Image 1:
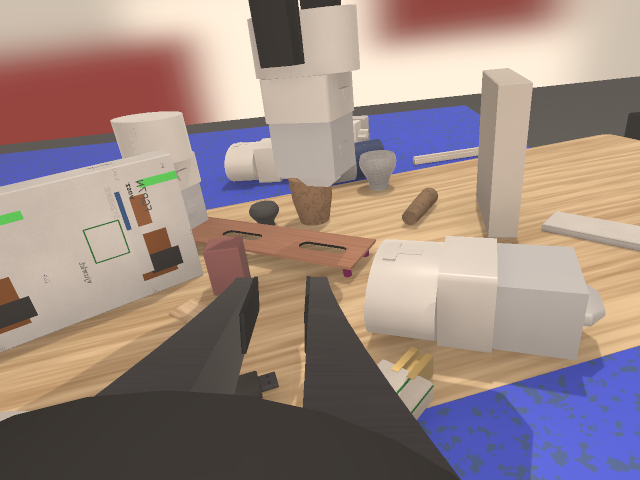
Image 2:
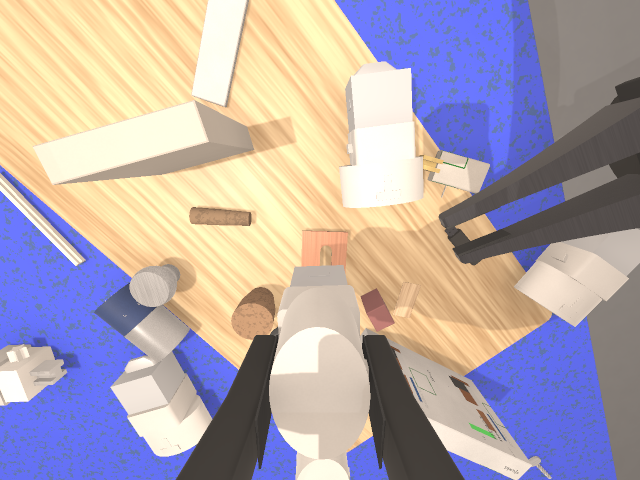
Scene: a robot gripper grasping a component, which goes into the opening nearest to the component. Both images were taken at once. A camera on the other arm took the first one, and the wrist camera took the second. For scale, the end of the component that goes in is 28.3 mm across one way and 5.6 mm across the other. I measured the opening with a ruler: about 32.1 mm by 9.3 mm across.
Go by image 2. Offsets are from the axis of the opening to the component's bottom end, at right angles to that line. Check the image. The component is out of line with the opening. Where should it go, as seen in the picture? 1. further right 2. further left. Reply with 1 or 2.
1

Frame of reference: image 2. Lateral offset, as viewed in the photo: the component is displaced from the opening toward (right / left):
Left

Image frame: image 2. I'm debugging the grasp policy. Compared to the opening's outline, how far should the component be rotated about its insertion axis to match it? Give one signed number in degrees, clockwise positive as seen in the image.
4°

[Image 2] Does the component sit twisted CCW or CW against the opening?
It sits twisted 4° CCW.
